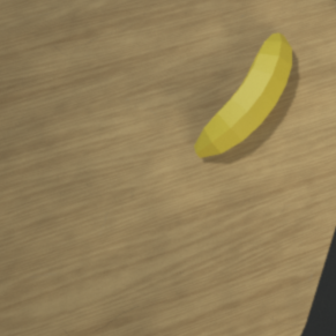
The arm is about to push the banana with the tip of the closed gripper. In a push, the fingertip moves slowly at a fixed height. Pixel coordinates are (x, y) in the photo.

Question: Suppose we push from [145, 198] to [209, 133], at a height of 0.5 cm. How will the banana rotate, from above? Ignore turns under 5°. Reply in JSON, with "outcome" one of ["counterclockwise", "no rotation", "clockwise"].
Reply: {"outcome": "no rotation"}
